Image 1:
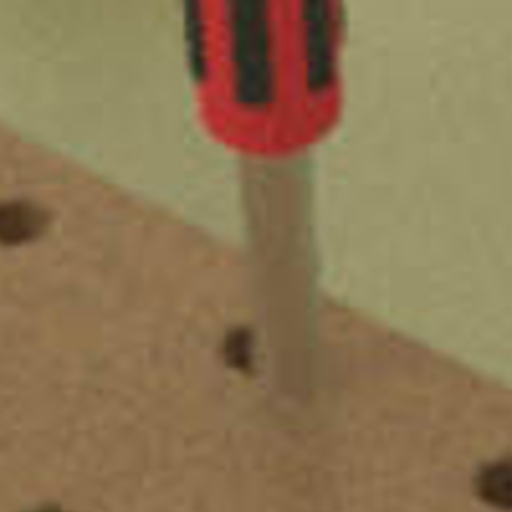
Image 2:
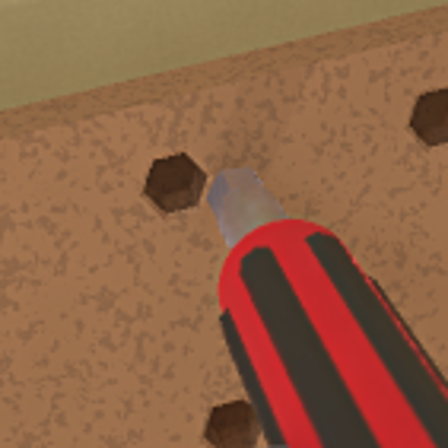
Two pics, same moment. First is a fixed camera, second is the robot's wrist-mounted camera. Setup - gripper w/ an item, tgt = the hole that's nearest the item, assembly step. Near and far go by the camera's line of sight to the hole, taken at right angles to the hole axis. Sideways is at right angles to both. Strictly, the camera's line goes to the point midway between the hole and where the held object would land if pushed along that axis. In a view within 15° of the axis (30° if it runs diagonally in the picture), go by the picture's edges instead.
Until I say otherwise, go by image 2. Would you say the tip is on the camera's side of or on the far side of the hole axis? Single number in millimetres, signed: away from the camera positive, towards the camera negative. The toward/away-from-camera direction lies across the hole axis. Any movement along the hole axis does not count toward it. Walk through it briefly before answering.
Image 2: tip at [236, 193], hole at [176, 184]
Image 1: tip at [290, 369], hole at [255, 345]
Let g be the gap along the axis, d the offset away from image 2's camera, and s the offset to the right in image 2
s ≈ 6.2 mm
In image 2 it looks 3.9 mm out along the axis: 0.28 g + 0.96 d - 0.05 s = 3.9
In image 1 it looks -2.8 mm out along the axis: 0.72 g - 0.61 d - 0.35 s = -2.8
Solving: g = 2.3 mm, d = 3.7 mm
=> 3.7
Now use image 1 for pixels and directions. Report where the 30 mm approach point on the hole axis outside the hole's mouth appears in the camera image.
[238, 137]
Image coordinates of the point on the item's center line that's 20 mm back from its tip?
[280, 231]
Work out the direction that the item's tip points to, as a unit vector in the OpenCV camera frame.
[0.08, 0.76, 0.65]
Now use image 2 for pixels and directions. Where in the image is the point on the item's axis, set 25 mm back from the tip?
[269, 252]
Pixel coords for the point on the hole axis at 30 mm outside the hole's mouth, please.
[207, 256]
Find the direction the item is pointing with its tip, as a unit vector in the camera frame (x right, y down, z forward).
[-0.24, -0.26, 0.94]
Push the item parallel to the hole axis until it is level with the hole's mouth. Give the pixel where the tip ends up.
[234, 188]
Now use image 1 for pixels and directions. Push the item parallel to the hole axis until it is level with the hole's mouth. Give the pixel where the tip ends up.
[291, 384]
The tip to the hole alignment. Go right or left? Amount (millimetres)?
3.6 mm left
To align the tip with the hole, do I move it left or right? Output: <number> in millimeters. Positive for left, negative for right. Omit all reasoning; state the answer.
3.6
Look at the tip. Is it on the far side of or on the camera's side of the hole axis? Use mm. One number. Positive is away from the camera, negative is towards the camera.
-6.3
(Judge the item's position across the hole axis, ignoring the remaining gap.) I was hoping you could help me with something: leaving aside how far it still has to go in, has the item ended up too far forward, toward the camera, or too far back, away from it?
forward
